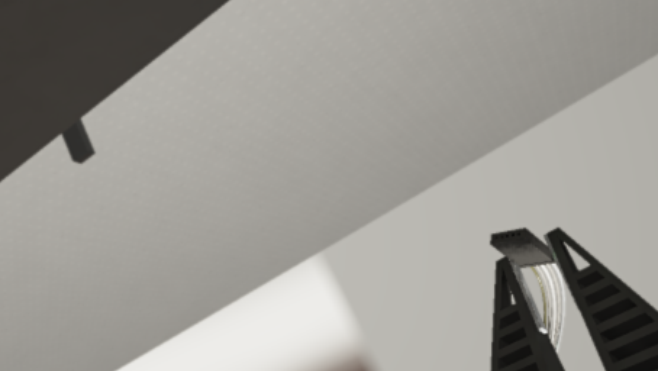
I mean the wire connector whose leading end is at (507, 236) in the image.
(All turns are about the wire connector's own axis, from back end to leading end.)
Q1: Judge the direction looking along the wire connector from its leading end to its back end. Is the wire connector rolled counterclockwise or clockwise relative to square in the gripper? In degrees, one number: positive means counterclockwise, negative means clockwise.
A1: -23

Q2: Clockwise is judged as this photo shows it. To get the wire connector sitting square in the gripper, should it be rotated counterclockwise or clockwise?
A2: Counterclockwise
